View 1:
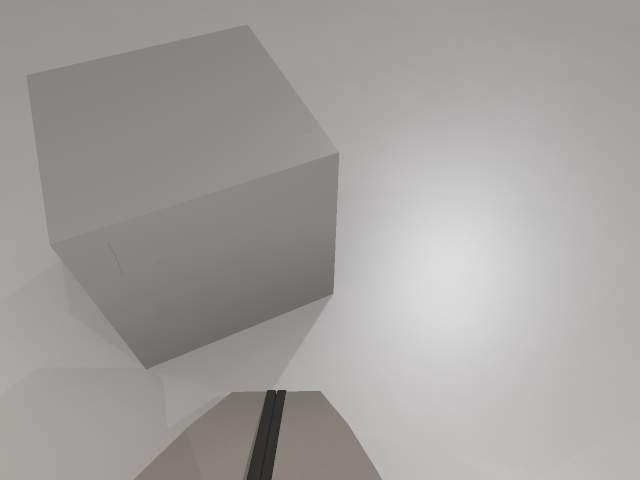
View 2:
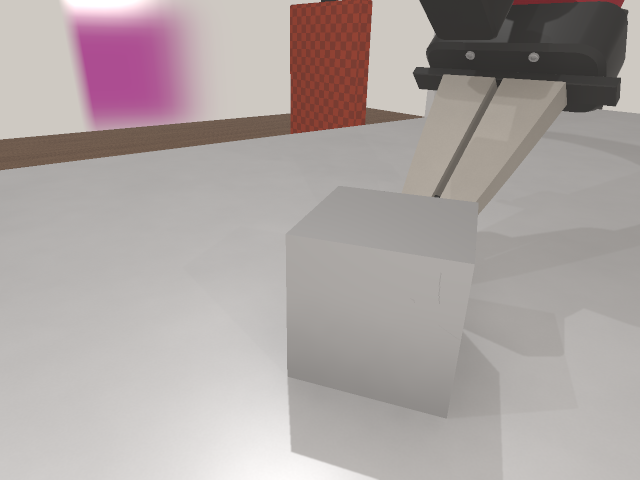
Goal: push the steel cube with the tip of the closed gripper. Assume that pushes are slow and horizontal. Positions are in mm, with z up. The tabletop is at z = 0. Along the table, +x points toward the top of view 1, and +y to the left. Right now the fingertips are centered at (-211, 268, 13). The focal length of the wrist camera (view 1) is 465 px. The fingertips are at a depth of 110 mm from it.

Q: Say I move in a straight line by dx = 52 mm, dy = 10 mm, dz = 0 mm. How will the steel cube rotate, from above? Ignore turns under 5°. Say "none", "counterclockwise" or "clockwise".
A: counterclockwise

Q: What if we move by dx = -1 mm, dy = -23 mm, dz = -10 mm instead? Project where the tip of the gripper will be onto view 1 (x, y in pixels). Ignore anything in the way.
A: (370, 416)

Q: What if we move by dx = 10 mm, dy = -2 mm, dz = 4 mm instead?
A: (286, 355)
